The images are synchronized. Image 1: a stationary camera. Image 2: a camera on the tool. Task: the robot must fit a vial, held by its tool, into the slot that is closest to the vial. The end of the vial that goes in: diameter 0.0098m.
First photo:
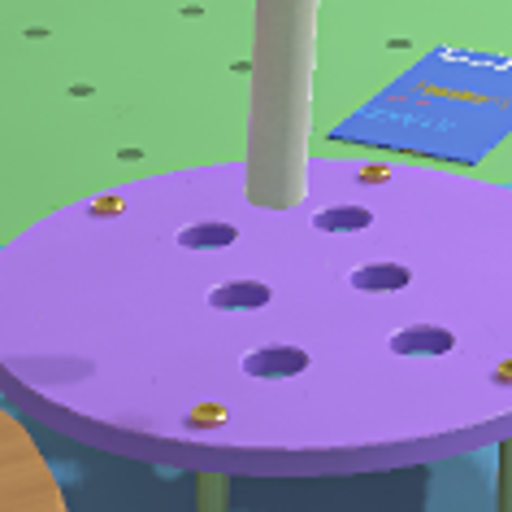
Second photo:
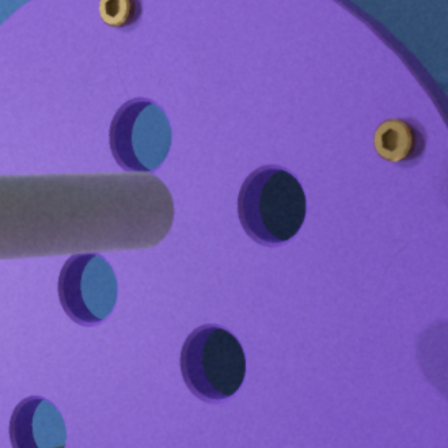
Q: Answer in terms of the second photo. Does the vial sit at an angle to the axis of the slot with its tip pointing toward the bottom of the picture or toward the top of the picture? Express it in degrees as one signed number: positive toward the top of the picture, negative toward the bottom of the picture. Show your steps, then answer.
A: Tip at (148,210)
20 mm back along its center line: (32,215)
If it were straight, that would be at (46,213)
The difference has a component of 1.7 px toward the bottom of the picture
At about 8.57 px/mm, that's 1.7 / 8.57 = 0.2 mm
Its rear end leans asin(0.2 / 20) = 1° that way, so its tip points toward the top of the picture
So: 1

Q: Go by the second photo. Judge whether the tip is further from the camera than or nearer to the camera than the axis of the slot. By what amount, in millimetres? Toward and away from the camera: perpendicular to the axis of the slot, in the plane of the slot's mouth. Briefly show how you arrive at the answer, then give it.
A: The second photo: tip at (148,210), slot at (272,205)
The first photo: tip at (273,199), slot at (273,361)
Let g be the gap along the axis, d the offset away from the second photo's camera, and s the offset downward in the second photo
s ≈ 0.0 mm
In the second photo it looks 15.7 mm out along the axis: 0.53 g + 0.85 d = 15.7
In the first photo it looks 25.5 mm out along the axis: 0.89 g + 0.29 d + 0.36 s = 25.5
Solving: g = 28.4 mm, d = 0.8 mm
So: Further, 0.8 mm

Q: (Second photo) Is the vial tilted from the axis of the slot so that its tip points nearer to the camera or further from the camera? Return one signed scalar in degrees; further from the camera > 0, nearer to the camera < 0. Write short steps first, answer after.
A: If it were straight, the vial would be seen about 36° from end-on
It's seen about 43° from end-on
Its rear end leans 43 - 36 = 7° further from the camera, so its tip points nearer to the camera
So: -7

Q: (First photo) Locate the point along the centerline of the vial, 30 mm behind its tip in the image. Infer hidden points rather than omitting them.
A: (285,17)

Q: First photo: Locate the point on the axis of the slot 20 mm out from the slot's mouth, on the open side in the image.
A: (271,249)

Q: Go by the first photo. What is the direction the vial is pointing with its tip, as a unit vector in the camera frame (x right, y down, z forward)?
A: [-0.08, 0.94, 0.33]

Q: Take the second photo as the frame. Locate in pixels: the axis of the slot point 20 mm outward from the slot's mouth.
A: (191,208)

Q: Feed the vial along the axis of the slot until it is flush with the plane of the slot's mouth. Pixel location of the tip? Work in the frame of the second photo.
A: (267,205)

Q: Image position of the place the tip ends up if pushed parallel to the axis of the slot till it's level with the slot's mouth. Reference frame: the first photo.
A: (277,359)

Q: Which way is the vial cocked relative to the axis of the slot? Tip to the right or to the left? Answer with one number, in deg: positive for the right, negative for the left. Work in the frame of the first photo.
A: -5

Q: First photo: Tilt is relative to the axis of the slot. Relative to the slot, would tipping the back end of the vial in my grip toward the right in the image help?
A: No

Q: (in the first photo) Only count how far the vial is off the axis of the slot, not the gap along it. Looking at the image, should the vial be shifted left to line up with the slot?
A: Yes

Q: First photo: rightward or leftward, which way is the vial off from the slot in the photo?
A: rightward
